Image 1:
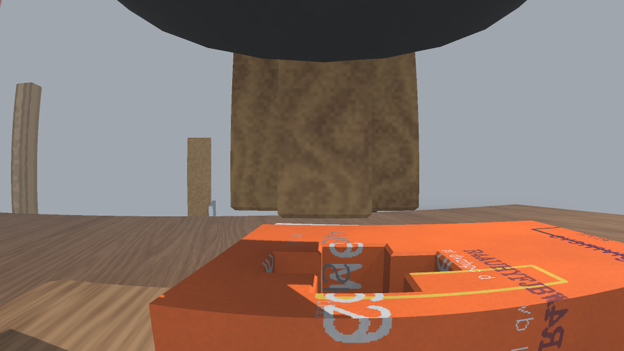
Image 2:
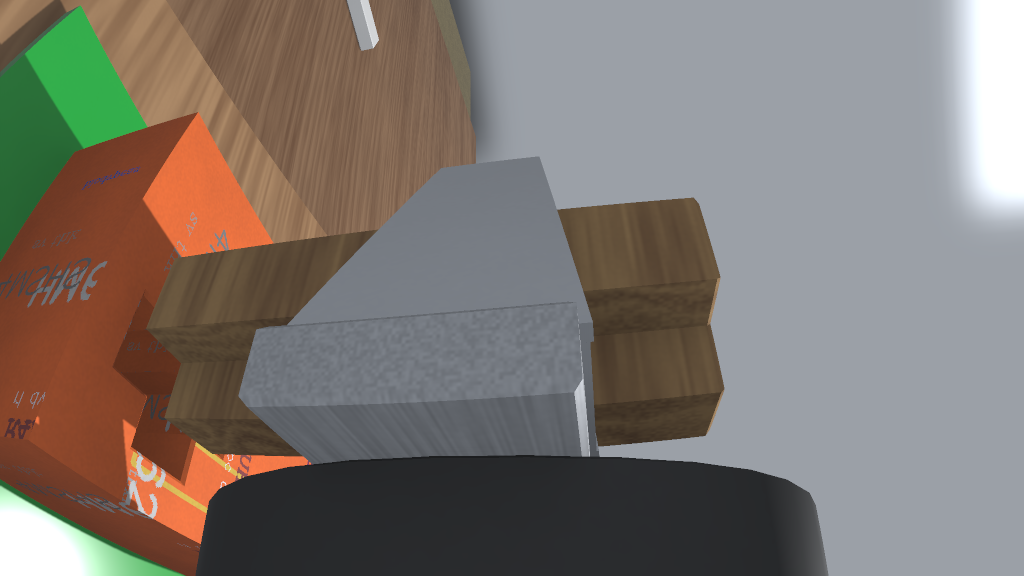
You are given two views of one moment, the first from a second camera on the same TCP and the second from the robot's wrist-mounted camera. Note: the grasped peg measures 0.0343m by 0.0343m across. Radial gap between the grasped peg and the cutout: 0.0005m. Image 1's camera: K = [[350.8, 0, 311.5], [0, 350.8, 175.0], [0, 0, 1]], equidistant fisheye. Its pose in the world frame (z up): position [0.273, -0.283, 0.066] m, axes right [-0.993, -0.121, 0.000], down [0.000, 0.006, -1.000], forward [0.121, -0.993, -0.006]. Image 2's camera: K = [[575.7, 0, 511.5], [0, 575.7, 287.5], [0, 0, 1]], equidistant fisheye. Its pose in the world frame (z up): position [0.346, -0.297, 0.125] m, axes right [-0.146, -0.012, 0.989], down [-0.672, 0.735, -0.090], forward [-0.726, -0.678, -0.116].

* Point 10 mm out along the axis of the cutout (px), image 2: [224, 381]
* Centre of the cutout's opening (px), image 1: [358, 261]
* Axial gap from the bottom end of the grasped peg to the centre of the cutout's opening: 10.4 mm
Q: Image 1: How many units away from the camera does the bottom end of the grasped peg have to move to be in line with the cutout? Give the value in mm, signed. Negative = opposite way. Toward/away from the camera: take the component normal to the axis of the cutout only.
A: -2.4
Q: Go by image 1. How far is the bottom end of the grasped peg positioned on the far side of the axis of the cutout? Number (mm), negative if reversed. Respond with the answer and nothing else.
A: 2.4
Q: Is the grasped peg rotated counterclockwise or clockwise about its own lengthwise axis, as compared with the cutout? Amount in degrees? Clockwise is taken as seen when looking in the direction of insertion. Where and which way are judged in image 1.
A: Counterclockwise, 2°
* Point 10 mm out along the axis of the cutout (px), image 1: [359, 211]
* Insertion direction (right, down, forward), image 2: [-0.99, 0.09, 0.12]
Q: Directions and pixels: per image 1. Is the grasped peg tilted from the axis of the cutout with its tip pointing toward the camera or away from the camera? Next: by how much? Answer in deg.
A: 0°
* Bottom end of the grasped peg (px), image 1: [324, 207]
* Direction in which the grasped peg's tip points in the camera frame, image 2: [-0.99, 0.09, 0.12]
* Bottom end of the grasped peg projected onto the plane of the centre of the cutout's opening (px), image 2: [169, 352]
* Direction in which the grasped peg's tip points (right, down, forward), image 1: [0.00, 1.00, 0.01]
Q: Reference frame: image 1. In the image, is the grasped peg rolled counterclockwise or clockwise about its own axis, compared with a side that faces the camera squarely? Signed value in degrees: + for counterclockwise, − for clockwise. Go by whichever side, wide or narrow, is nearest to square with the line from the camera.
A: 0
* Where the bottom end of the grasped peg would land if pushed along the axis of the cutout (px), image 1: [324, 258]
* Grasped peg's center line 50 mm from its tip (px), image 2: [482, 331]
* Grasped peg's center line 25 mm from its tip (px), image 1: [324, 83]
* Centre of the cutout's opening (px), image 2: [184, 382]
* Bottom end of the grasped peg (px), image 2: [211, 350]
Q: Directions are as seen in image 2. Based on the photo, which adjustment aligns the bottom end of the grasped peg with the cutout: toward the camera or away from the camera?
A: Away
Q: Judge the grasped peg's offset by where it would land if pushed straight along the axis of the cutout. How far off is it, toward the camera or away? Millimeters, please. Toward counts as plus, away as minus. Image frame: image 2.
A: +4.1 mm
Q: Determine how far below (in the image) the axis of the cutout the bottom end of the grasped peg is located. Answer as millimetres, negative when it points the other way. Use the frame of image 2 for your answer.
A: -5.8
